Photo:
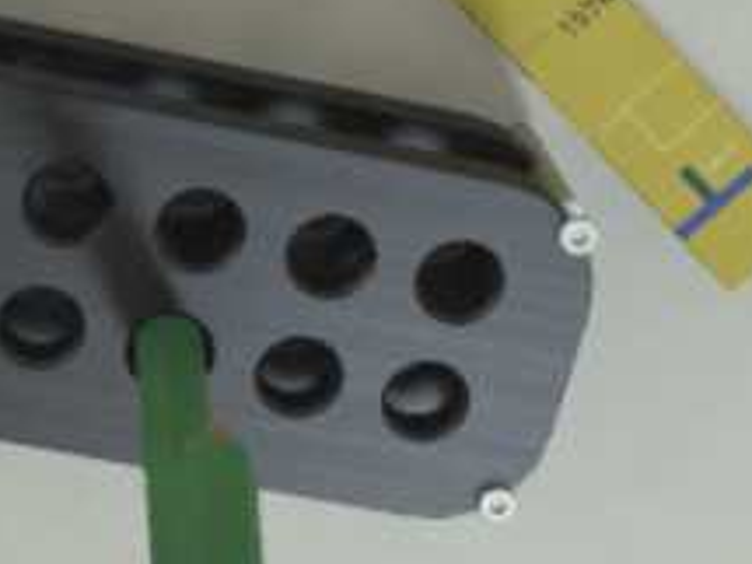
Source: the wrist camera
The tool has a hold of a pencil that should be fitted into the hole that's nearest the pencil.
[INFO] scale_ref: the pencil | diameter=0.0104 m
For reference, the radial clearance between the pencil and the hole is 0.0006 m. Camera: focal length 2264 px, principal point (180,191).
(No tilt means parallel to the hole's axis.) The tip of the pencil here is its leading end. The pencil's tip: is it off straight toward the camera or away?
Away, by 2°.
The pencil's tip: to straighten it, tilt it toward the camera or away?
Toward, by 2°.
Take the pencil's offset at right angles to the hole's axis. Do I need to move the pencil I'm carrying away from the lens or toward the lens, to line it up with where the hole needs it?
I need to move it toward the lens.
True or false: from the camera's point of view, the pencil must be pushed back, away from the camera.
False
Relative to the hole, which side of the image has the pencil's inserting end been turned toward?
Right
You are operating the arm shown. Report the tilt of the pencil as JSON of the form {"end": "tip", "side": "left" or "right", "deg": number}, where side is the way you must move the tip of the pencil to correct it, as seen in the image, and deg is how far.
{"end": "tip", "side": "left", "deg": 2}
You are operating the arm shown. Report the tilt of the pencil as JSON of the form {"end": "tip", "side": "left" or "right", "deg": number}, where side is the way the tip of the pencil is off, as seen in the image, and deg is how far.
{"end": "tip", "side": "right", "deg": 2}
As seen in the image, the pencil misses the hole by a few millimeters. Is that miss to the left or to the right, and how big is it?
To the left, 1.7 mm
